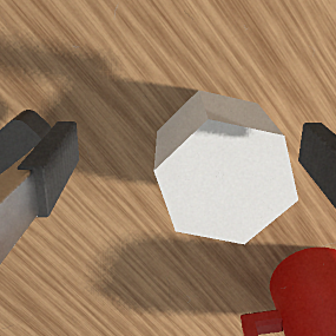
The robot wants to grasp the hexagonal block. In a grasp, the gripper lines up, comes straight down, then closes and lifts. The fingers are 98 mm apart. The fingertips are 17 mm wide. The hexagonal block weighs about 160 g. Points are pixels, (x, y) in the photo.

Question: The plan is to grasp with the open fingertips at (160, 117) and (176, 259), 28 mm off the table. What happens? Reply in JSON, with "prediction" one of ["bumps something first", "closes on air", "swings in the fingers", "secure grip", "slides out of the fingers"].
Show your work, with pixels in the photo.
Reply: Way in: clear.
The fingers overlap it by 16 mm from their tips.
They meet a corner or a slope.
That's too steep for friction to hold.
Answer: {"prediction": "slides out of the fingers"}
